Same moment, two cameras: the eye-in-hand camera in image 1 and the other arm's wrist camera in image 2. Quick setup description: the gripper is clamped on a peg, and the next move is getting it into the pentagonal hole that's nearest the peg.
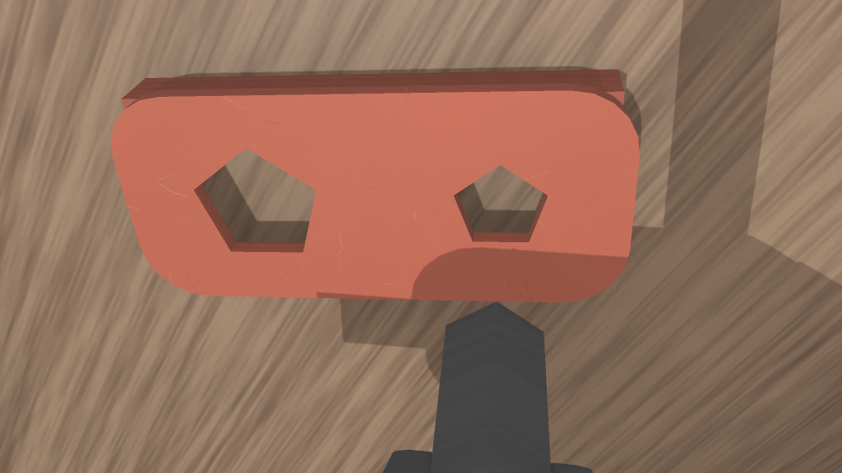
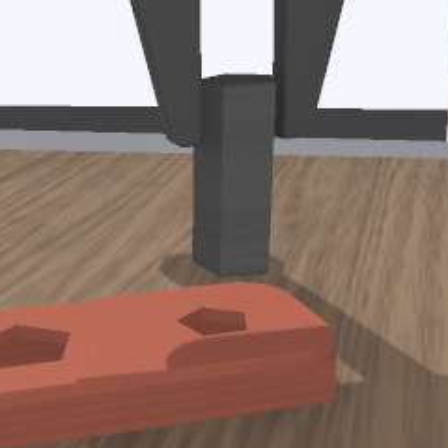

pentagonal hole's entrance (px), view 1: (500, 208)
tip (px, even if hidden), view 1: (493, 337)
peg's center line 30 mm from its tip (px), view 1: (490, 457)
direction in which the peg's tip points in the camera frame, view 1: [0.10, -0.57, 0.81]
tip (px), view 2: (233, 264)
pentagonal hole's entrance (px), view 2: (214, 320)
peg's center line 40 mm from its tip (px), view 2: (237, 106)
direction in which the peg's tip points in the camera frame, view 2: [0.05, 0.95, 0.32]
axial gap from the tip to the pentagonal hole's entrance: 22.5 mm
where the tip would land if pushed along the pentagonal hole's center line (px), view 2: (234, 346)
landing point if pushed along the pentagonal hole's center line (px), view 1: (496, 273)

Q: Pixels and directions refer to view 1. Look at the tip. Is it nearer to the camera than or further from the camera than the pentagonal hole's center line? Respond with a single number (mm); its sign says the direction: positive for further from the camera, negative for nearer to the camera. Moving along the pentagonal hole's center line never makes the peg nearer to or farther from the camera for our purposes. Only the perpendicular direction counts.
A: 17.2

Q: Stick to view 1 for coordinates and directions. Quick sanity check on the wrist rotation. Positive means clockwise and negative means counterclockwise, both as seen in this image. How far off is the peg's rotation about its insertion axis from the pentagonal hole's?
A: 3.9°

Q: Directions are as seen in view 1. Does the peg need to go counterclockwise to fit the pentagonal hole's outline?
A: Yes

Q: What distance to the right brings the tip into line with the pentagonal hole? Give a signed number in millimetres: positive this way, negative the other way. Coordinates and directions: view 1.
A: 0.2

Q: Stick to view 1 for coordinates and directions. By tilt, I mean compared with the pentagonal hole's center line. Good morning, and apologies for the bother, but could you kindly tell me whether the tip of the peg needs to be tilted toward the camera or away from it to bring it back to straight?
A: Away

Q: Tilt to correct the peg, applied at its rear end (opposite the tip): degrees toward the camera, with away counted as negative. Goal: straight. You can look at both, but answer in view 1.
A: 2.6°

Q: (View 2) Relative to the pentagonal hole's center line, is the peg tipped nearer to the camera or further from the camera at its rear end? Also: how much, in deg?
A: nearer, 2.2°

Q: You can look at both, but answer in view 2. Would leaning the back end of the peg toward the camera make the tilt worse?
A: Yes
